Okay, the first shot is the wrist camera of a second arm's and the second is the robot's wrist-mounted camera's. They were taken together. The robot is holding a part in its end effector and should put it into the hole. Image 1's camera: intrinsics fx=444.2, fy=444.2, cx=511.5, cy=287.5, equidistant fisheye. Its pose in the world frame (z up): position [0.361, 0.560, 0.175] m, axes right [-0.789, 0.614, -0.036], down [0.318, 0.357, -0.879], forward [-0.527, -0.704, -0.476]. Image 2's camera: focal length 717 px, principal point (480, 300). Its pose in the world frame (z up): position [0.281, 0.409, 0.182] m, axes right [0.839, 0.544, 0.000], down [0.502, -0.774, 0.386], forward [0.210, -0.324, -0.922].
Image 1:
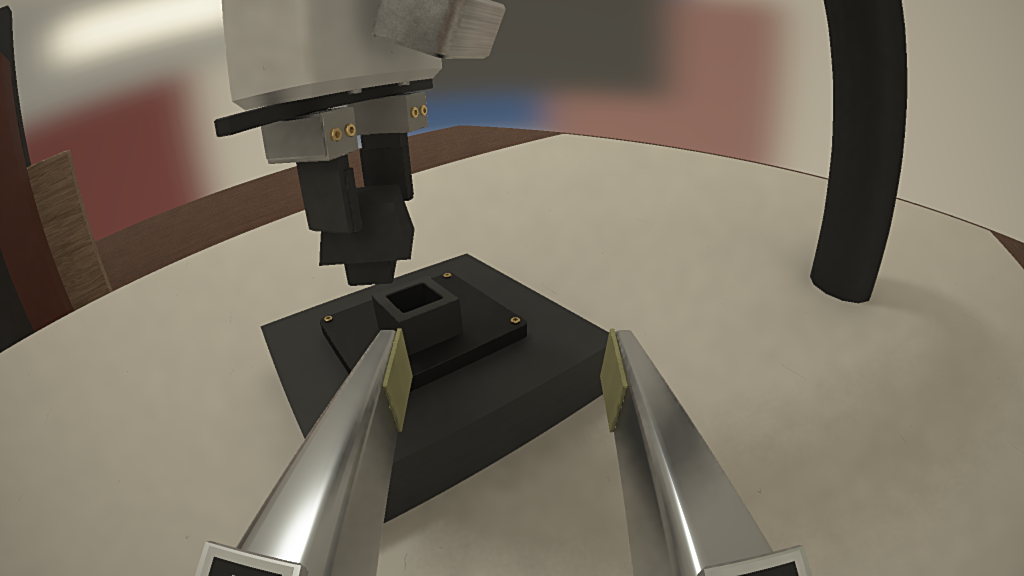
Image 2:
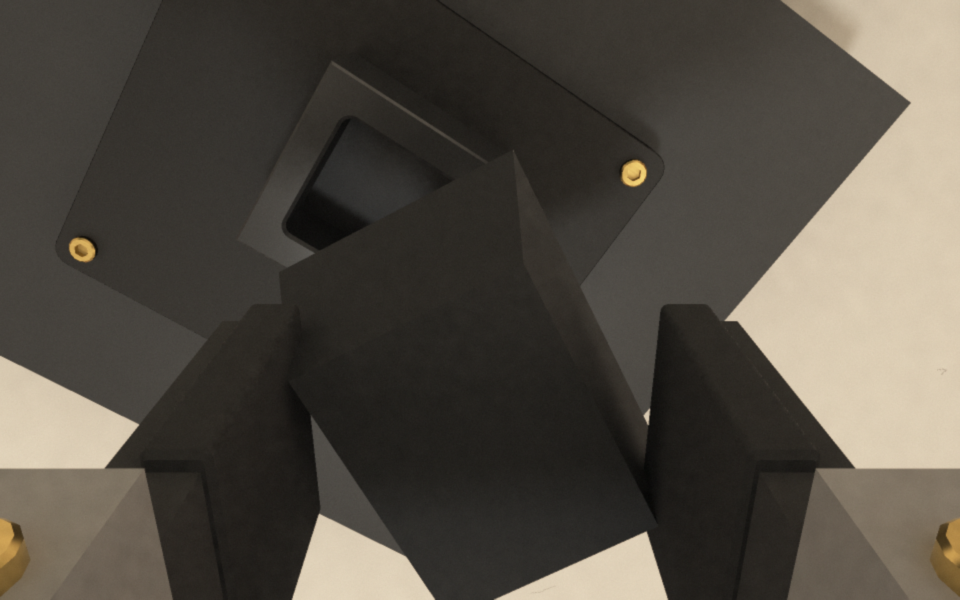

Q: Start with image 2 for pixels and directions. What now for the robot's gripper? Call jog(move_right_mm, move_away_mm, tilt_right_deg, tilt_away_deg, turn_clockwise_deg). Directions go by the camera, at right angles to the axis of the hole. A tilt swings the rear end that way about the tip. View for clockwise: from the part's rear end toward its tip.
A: jog(-18.5, -5.7, -2, 4, -30)
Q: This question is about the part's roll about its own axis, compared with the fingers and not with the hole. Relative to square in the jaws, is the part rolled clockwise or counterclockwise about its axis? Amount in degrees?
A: Counterclockwise, 27°
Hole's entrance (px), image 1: (413, 296)
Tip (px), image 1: (373, 273)
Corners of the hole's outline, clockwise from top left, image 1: (385, 295), (422, 282), (443, 297), (403, 312)
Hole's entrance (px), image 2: (373, 210)
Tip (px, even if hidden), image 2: (469, 314)
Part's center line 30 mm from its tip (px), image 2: (478, 408)
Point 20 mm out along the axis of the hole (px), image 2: (353, 248)
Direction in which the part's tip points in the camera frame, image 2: [-0.05, -0.32, 0.95]
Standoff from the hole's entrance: 20.2 mm
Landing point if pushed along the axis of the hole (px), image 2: (471, 267)
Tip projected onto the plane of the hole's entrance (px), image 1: (380, 309)
